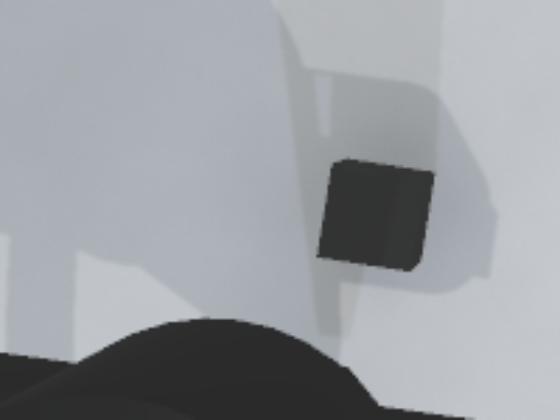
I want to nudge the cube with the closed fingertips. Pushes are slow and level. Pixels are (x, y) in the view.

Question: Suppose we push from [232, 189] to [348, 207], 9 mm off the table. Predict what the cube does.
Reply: It slides along with almost no turn.
